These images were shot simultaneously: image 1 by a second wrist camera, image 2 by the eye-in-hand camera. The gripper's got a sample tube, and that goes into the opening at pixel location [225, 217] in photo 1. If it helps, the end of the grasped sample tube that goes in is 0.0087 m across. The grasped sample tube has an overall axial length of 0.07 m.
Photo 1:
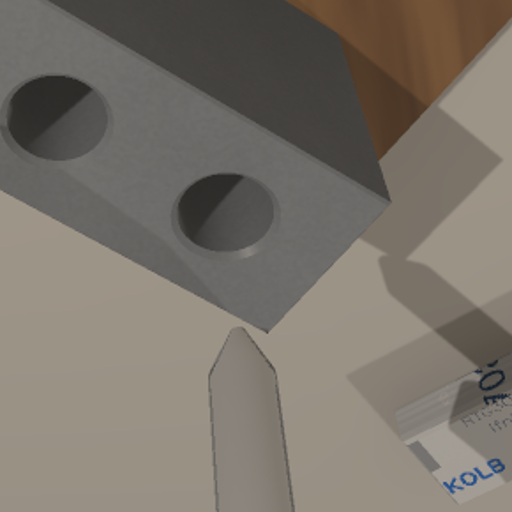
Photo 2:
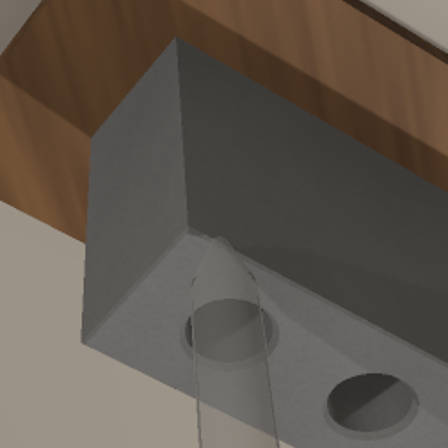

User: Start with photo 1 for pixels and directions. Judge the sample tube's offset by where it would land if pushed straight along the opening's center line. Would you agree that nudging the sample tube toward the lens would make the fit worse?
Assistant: No
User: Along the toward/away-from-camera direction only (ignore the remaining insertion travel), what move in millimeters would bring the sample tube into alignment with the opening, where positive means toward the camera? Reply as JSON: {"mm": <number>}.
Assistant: {"mm": 18}
